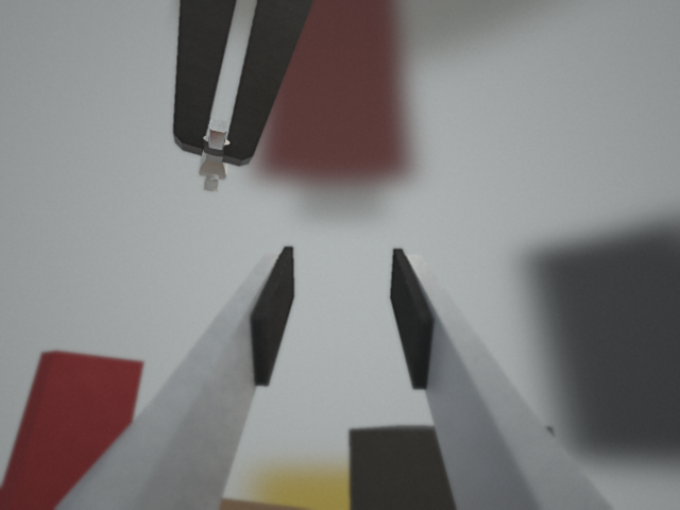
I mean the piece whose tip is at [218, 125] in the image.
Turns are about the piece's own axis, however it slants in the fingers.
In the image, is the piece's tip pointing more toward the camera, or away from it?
toward
